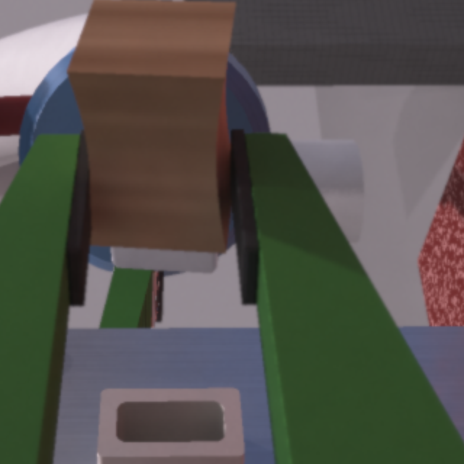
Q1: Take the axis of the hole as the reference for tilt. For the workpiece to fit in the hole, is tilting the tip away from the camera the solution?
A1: No
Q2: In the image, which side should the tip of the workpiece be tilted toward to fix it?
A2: Left
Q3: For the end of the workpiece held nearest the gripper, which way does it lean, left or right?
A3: left
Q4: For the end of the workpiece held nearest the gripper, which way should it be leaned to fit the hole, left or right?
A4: right
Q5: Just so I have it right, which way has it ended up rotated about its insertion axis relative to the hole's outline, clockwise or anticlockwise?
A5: Clockwise
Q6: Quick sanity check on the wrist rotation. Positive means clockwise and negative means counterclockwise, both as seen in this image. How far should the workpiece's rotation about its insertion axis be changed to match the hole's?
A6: -8°
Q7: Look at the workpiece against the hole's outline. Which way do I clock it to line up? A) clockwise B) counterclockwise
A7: B
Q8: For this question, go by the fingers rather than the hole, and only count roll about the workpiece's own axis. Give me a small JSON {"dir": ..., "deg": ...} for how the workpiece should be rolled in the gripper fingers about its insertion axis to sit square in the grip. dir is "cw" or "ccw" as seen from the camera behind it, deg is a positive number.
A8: {"dir": "ccw", "deg": 8}
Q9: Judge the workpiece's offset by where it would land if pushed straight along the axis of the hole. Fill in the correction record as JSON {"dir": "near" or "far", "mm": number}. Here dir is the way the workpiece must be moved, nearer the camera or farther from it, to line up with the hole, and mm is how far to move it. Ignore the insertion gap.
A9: {"dir": "near", "mm": 2.1}
